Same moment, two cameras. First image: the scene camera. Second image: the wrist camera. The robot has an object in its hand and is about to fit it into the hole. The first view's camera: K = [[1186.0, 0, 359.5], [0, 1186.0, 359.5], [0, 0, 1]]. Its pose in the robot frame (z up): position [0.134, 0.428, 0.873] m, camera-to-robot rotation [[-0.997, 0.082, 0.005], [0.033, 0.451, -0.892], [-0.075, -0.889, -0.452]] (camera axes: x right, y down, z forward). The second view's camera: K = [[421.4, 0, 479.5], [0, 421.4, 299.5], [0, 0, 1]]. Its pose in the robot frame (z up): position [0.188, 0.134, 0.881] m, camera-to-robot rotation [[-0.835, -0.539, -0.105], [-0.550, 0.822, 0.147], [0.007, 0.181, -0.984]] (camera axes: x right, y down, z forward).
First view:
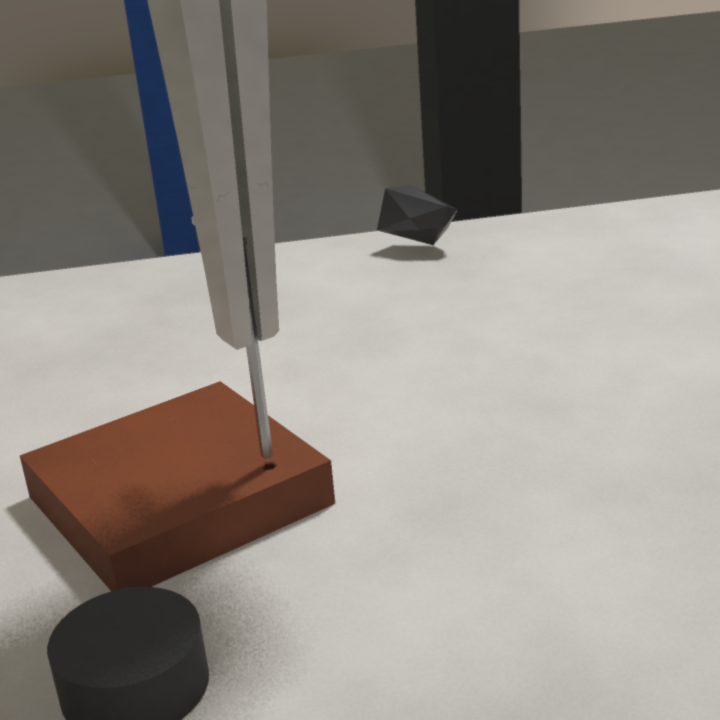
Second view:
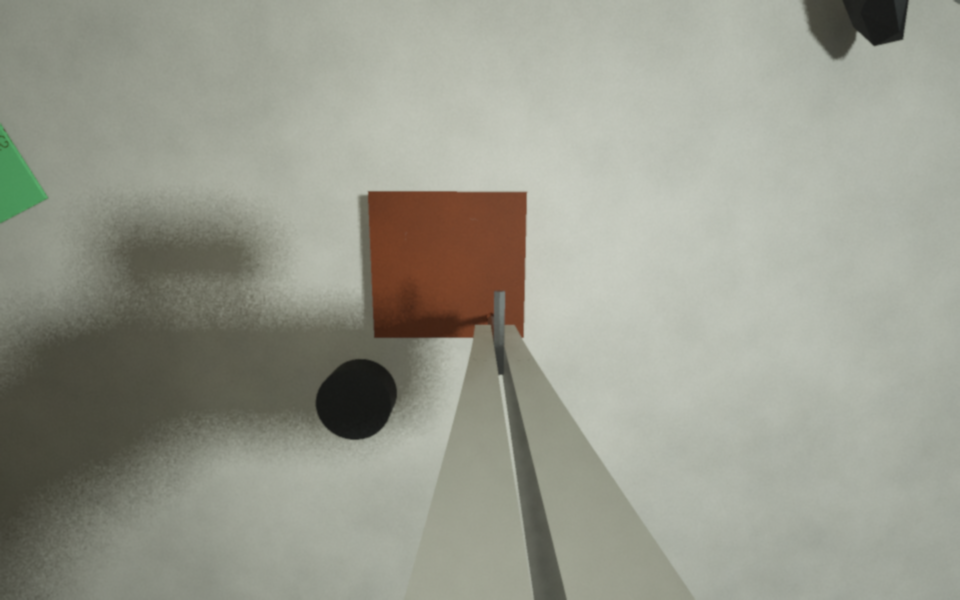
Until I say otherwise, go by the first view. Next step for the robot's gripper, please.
It's lined up and straight, so guide it straight in.
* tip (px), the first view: [266, 455]
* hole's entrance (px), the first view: [268, 465]
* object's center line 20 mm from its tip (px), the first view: [257, 388]
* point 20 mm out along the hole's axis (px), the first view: [259, 398]
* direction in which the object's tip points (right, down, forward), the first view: [0.08, 0.89, 0.45]
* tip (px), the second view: [491, 319]
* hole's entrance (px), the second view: [491, 317]
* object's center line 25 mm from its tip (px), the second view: [493, 334]
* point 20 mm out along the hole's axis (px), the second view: [492, 329]
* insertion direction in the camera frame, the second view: [-0.01, -0.18, 0.98]
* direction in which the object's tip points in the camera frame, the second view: [-0.01, -0.17, 0.98]
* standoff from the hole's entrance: 3 mm
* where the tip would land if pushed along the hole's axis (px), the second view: [490, 317]
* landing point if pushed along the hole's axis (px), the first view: [268, 465]

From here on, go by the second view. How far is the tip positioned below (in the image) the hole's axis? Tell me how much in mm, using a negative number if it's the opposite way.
0
